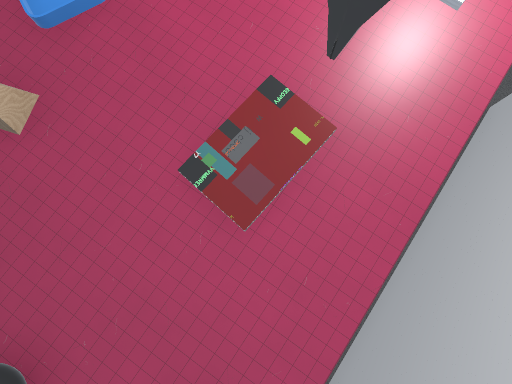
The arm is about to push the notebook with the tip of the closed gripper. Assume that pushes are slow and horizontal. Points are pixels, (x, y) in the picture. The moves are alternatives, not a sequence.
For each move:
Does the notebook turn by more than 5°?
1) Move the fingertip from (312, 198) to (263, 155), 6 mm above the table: No.
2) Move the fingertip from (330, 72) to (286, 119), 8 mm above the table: No.
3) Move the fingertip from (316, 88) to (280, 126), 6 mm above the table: No.
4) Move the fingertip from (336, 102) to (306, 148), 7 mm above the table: Yes.
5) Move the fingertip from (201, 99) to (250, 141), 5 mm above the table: No.
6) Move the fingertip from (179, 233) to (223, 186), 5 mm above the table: No.
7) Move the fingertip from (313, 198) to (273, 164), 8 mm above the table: No.
